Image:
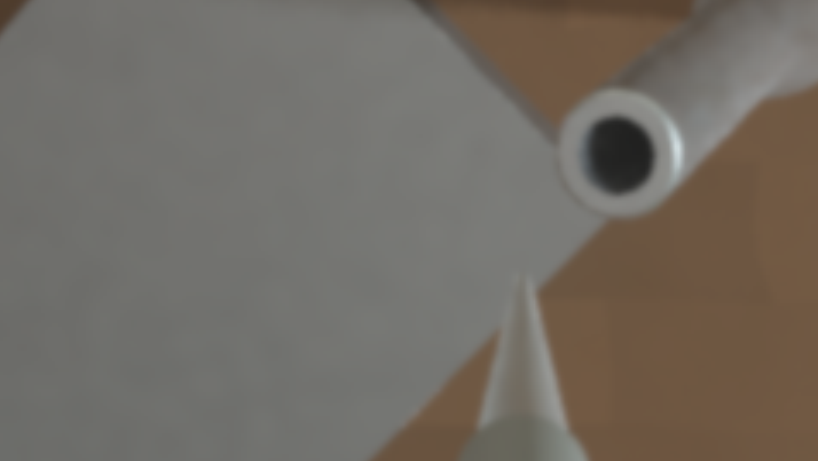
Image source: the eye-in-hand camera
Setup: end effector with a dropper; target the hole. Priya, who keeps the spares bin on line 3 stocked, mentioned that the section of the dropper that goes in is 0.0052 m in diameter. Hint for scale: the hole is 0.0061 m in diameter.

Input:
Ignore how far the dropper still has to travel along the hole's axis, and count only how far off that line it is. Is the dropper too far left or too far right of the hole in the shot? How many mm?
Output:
Right, 2.6 mm
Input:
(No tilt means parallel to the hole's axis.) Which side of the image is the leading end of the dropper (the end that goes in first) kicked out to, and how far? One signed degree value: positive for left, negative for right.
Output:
13°
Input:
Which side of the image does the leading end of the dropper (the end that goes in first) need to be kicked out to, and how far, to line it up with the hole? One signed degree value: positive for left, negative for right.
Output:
-13°
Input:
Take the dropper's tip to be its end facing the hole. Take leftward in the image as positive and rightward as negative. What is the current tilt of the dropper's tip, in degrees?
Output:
13°
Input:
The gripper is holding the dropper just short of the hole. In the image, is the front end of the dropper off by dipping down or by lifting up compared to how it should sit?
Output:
down
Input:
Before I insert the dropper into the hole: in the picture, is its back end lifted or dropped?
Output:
Lifted
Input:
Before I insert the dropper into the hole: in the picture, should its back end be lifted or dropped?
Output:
Dropped
